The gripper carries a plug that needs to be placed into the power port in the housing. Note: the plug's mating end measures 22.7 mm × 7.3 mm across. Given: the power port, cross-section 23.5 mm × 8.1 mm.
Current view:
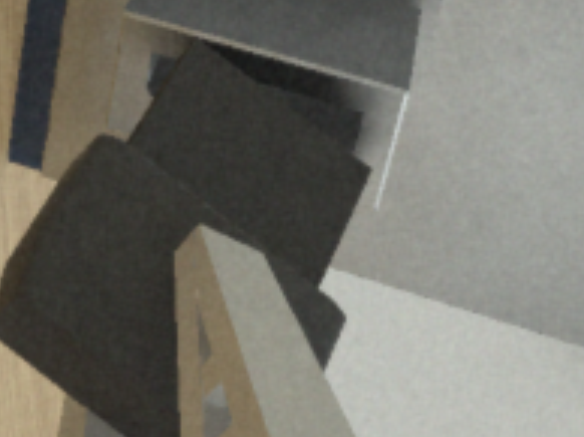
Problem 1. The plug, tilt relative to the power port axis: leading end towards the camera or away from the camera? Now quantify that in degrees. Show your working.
Leading end at (269, 115)
30 mm back along its center line: (142, 351)
If it were straight, that would be at (210, 308)
The difference has a component of 82.3 px away from the camera
At about 8.46 px/mm, that's 82.3 / 8.46 = 9.7 mm
Its rear end leans asin(9.7 / 30) = 19° that way, so its leading end points towards the camera
Answer: Towards, 19°
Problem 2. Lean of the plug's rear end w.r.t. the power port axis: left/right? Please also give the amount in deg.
Left, 9°
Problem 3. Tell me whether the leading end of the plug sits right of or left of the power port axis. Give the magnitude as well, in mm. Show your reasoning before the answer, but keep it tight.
Leading end at (269, 115), power port at (249, 112)
Gap along the axis ≈ 1.7 mm
Pushed straight in, it lands at (271, 106)
Its miss has a component of 19.8 px right
Scale that way ≈ 9.39 px/mm
Offset = 19.8 / 9.39 = 2.1 mm
Answer: Right, 2.1 mm
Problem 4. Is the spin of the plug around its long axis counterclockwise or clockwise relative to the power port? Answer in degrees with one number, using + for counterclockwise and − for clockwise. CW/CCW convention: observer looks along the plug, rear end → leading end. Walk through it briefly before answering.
Across its leading end, its midline runs from (183, 50) to (356, 180)
Matched to the power port, that would run from (173, 73) to (370, 159)
So it's rolled about 23° clockwise
Answer: -23
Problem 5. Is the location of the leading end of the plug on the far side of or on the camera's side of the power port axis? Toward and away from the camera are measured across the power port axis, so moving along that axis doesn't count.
Camera's side
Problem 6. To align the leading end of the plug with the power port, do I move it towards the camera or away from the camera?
Away
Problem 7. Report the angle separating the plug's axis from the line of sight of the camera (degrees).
55°
